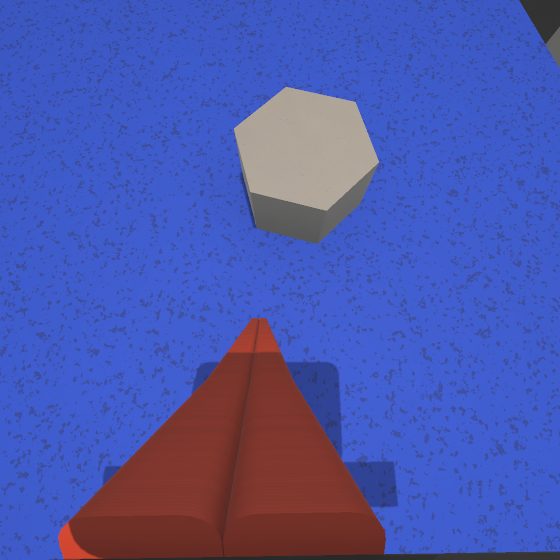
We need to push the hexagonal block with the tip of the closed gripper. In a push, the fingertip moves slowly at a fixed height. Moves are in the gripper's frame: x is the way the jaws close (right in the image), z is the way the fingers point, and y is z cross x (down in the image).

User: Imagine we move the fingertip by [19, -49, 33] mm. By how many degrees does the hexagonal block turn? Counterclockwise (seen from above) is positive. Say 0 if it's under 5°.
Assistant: 0

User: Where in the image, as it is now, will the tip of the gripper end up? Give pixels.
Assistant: [296, 207]

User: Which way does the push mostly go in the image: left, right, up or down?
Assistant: up

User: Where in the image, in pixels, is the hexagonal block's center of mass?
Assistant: [302, 169]

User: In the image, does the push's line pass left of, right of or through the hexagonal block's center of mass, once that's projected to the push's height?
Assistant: Through it
